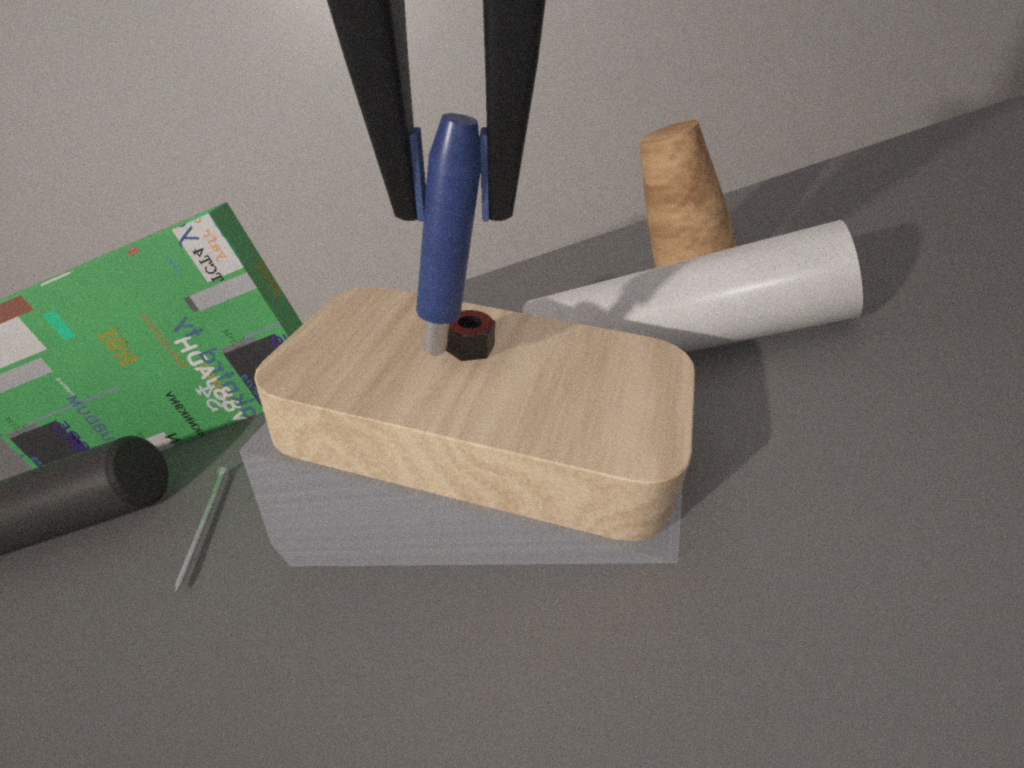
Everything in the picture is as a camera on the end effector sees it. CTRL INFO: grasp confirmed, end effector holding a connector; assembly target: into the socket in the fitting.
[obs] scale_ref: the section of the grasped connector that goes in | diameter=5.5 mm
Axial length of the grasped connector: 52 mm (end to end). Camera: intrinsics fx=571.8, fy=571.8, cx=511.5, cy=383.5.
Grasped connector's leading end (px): (434, 351)
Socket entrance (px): (469, 322)
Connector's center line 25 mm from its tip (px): (444, 254)
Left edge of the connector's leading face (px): (425, 350)
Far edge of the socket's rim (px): (469, 315)
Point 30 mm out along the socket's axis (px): (470, 207)
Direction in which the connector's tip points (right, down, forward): [-0.17, 0.77, 0.62]
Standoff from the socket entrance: 0.4 mm
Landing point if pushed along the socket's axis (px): (434, 352)
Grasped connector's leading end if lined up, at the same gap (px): (469, 320)
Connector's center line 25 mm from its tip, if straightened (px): (429, 252)
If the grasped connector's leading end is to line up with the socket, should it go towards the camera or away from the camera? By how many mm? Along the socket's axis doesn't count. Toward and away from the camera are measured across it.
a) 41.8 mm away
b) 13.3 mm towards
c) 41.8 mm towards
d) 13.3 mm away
d
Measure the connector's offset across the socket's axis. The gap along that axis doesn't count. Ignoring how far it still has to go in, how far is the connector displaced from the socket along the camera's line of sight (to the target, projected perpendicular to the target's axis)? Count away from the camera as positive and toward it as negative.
-13.3 mm
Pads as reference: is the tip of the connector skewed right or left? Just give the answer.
Left
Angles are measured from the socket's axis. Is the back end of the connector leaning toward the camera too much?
Yes
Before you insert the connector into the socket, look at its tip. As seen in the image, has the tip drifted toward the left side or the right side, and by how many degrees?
The left side, 7 degrees
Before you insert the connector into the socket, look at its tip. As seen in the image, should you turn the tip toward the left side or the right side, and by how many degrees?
The right side, 7 degrees
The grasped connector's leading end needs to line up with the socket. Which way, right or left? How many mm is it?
Right, 8.9 mm
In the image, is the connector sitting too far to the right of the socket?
No
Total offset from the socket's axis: 16.0 mm
